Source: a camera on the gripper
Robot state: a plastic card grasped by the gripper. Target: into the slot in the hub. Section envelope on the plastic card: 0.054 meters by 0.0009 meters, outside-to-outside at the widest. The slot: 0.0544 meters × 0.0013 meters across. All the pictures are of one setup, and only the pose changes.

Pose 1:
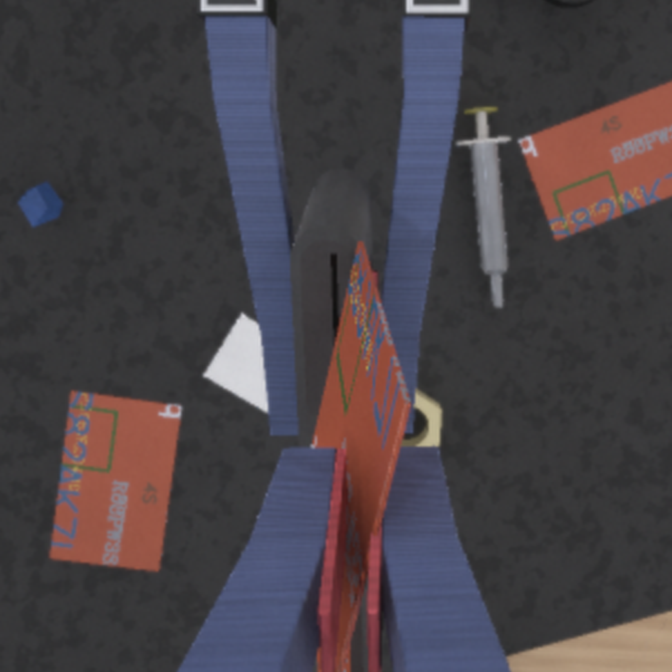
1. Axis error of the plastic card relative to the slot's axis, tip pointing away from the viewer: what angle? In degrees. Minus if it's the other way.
+2
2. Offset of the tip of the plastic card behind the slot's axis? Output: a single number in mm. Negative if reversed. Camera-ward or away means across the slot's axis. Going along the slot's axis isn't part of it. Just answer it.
-3.6
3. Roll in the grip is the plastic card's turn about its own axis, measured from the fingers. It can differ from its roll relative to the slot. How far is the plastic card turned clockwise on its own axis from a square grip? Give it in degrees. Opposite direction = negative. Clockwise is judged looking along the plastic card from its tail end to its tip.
+14
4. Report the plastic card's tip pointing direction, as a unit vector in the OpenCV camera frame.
[-0.16, -0.32, 0.93]
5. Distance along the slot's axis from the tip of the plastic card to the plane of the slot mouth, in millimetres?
1.5 mm

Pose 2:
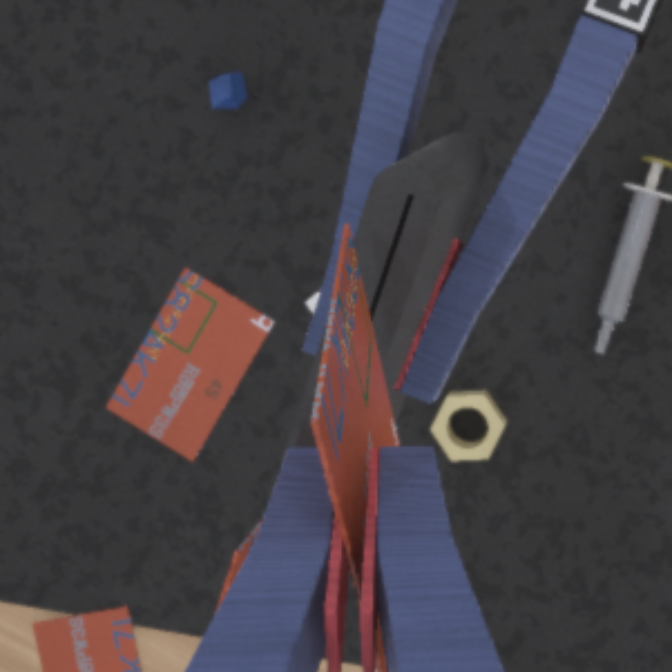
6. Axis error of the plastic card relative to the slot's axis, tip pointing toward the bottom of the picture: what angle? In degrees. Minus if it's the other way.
-6
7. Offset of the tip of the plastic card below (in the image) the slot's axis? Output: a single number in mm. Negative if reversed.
+5.5
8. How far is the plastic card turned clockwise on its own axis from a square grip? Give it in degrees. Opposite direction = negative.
-11
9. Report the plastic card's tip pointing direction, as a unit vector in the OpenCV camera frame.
[-0.05, -0.38, 0.92]
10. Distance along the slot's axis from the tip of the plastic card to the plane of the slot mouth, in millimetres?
6.6 mm

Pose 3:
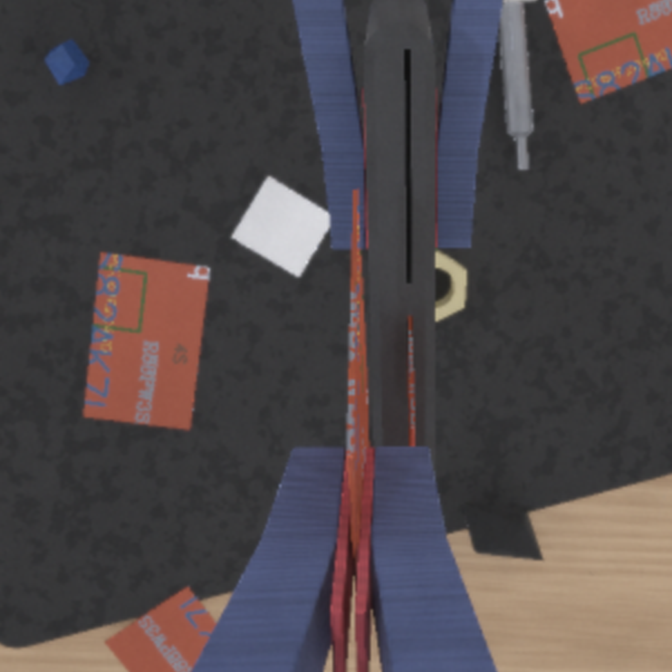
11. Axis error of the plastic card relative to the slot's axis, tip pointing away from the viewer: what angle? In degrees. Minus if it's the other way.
-6
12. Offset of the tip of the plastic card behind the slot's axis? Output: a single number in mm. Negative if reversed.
+22.6
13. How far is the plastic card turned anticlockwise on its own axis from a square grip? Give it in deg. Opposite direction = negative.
+1
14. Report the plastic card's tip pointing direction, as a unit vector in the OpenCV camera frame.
[-0.07, -0.51, 0.86]
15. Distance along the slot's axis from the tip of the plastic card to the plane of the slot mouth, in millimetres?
23.5 mm

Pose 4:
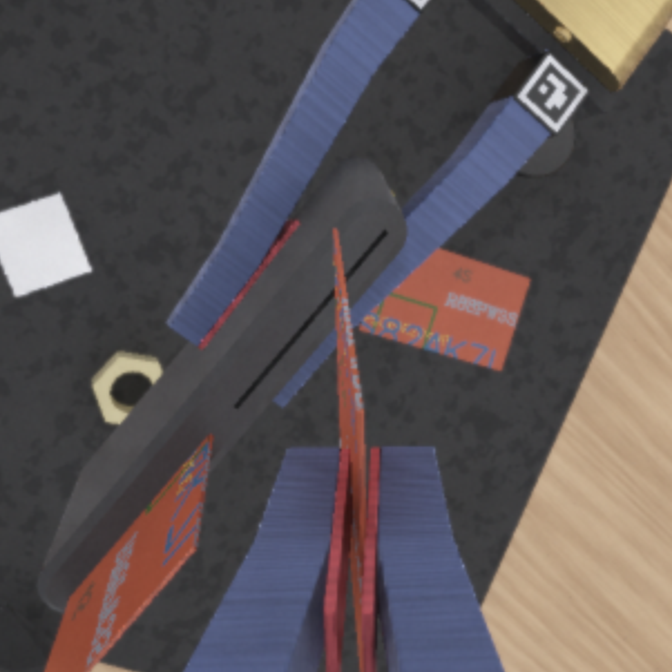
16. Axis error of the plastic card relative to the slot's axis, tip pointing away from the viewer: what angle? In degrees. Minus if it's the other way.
-3
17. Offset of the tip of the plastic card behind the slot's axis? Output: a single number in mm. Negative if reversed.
+2.2
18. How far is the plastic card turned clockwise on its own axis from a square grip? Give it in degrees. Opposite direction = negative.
0
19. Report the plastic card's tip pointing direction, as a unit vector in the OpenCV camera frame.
[-0.14, -0.36, 0.92]
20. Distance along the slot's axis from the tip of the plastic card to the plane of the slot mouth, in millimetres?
14.9 mm

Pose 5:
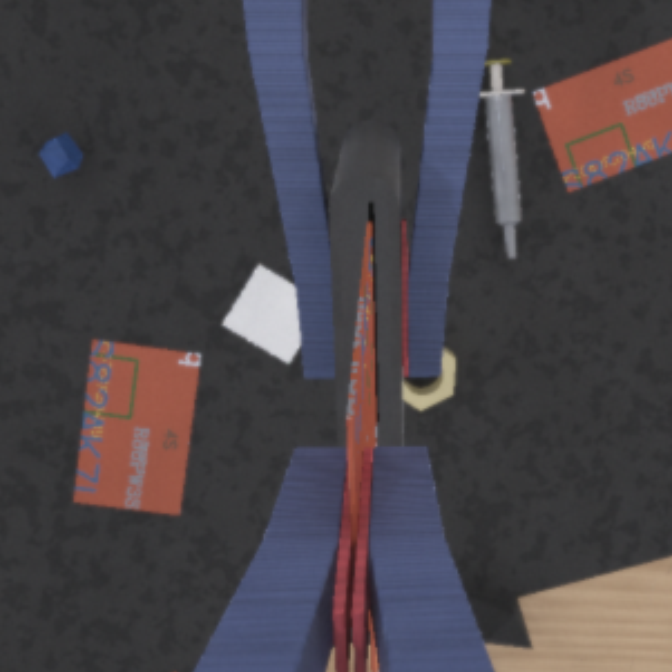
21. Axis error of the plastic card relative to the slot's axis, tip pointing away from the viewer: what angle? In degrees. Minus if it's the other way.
0
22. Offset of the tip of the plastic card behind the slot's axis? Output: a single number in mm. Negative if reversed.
0.0
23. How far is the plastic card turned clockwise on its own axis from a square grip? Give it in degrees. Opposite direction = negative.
0
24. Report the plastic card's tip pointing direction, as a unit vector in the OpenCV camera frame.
[-0.05, -0.38, 0.92]
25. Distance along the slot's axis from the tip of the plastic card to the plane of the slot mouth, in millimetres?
13.9 mm

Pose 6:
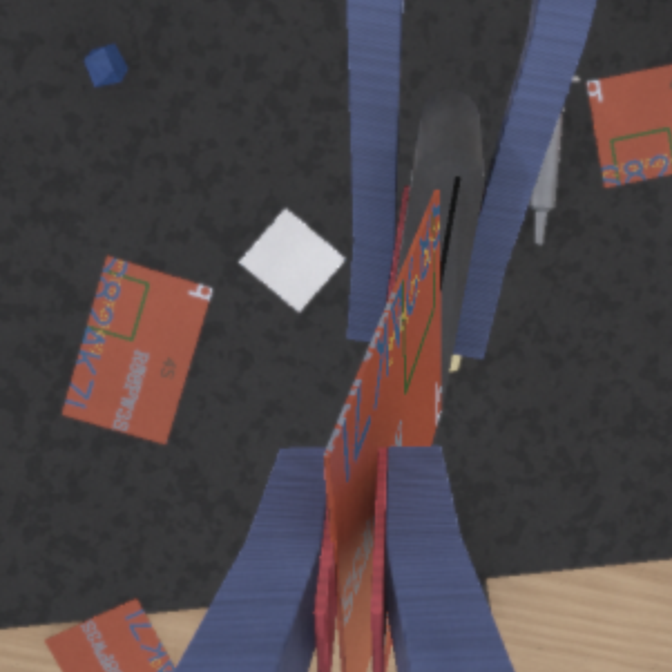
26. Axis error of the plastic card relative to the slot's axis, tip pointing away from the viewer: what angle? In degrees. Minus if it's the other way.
-7
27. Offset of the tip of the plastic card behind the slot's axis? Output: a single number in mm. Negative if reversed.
-2.7
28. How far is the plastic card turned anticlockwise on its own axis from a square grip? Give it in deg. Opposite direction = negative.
+1
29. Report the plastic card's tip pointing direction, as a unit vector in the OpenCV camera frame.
[0.15, -0.51, 0.85]
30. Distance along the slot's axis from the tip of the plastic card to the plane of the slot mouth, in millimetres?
13.9 mm

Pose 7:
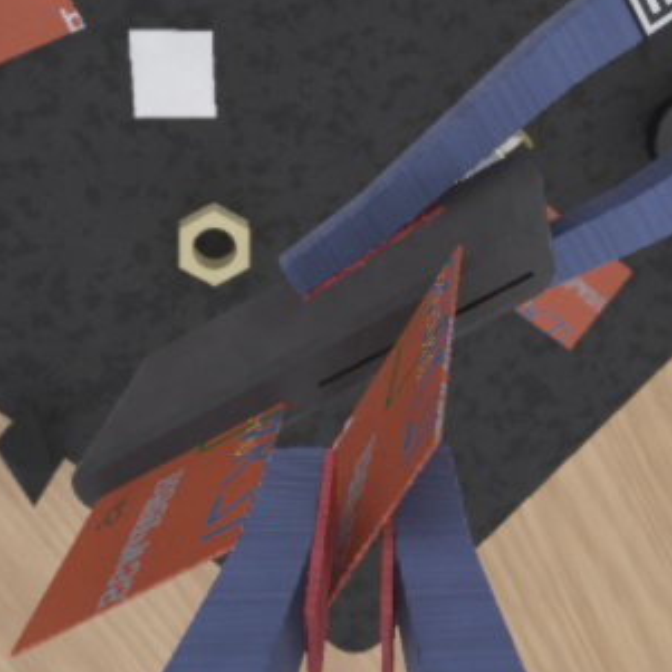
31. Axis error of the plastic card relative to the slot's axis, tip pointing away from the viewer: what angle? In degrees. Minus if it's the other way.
+4
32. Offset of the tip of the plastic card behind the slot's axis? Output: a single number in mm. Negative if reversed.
+4.0
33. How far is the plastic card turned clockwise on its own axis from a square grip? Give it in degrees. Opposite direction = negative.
+30
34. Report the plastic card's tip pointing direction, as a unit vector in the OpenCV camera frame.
[0.04, -0.36, 0.93]
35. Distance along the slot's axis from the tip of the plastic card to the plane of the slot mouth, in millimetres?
1.5 mm

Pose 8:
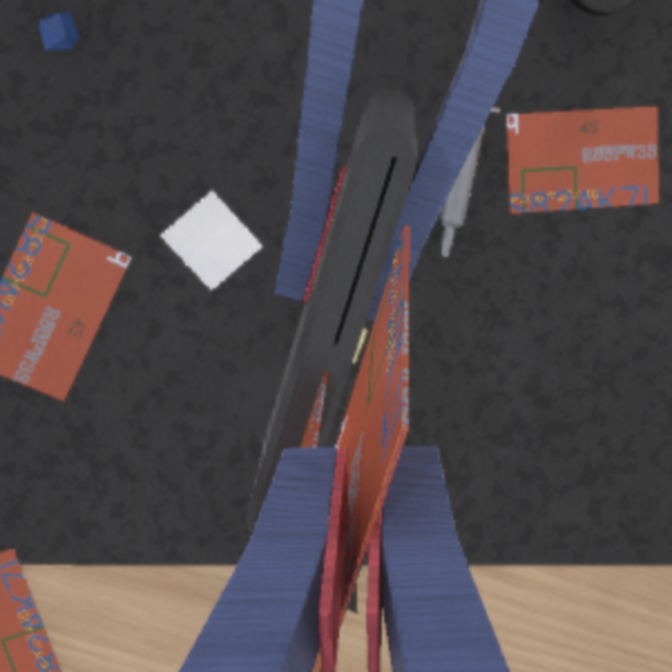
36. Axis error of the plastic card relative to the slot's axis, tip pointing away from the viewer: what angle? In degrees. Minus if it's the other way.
0
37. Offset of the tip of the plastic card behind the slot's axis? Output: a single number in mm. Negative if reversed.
+0.7
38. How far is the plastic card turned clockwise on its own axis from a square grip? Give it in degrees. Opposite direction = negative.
+17
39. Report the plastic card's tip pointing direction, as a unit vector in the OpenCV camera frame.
[-0.04, -0.39, 0.92]
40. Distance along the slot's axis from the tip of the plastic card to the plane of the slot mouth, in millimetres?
52.4 mm
